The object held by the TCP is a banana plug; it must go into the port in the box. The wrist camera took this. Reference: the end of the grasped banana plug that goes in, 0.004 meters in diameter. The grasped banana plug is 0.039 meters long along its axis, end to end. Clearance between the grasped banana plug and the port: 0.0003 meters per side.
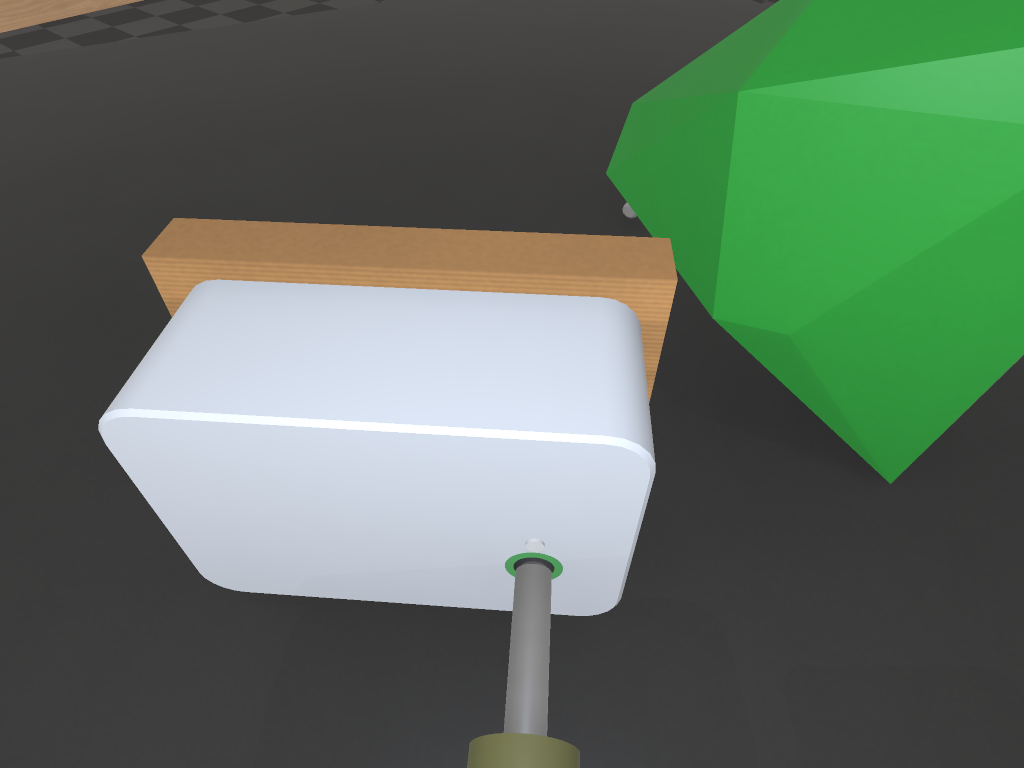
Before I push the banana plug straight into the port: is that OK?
Yes. It's lined up and straight, so push it straight in.
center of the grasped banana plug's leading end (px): (533, 567)
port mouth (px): (533, 567)
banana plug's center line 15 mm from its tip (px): (526, 714)
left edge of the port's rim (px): (513, 565)
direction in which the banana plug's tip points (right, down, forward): [0.07, -0.71, 0.70]
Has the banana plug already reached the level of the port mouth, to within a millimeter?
yes
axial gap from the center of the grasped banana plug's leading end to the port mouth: 0.02 cm
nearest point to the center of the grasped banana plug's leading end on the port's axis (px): (533, 568)
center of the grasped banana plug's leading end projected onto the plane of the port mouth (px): (533, 566)
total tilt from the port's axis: 0.1 deg
